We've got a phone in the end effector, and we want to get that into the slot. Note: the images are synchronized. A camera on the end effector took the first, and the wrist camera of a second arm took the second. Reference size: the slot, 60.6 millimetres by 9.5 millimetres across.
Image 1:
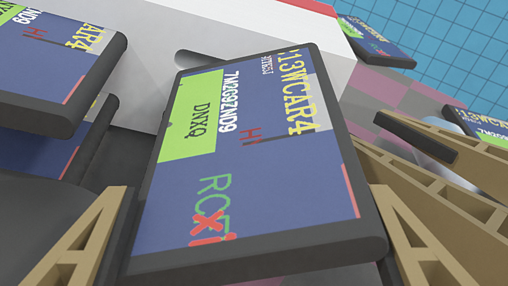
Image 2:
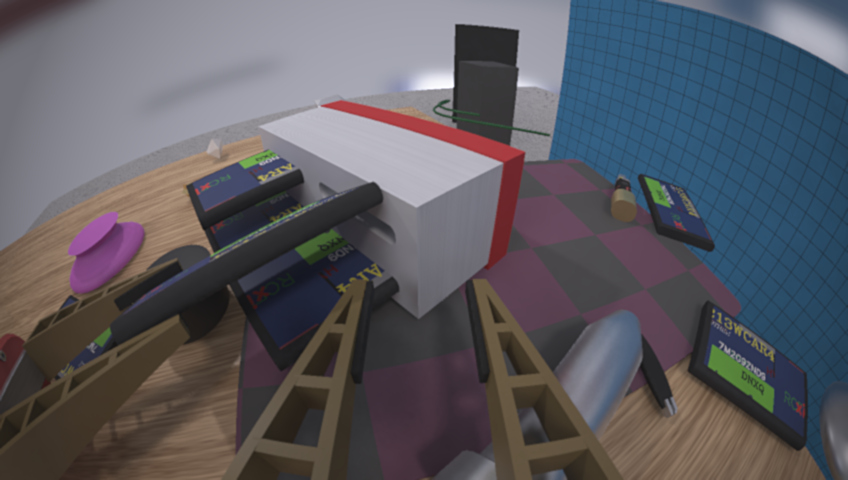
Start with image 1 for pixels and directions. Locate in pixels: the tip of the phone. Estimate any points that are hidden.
(246, 66)

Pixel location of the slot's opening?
(245, 76)

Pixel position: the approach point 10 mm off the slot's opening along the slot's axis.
(245, 87)

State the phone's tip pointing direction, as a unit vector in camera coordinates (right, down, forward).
[-0.01, -0.57, 0.82]

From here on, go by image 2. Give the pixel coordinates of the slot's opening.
(351, 209)

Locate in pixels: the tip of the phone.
(347, 200)

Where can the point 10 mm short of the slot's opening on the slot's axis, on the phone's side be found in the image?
(333, 218)

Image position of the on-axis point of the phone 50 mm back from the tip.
(245, 251)

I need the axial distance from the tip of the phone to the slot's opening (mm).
0.7 mm

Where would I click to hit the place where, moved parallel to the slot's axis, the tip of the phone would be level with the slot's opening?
(349, 199)

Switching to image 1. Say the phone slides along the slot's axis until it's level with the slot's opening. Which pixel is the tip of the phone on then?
(246, 65)

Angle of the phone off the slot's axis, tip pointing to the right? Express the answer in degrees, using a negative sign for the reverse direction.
0

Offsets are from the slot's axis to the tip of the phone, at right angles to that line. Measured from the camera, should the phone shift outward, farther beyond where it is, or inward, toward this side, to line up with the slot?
Outward

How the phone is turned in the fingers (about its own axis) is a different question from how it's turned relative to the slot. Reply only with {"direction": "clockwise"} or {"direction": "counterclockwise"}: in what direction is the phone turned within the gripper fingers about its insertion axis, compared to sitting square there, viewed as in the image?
{"direction": "counterclockwise"}

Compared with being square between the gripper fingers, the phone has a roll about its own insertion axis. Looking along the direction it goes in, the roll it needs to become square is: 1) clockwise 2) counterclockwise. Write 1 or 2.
1

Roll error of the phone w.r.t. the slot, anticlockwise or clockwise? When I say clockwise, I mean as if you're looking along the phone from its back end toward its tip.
Anticlockwise
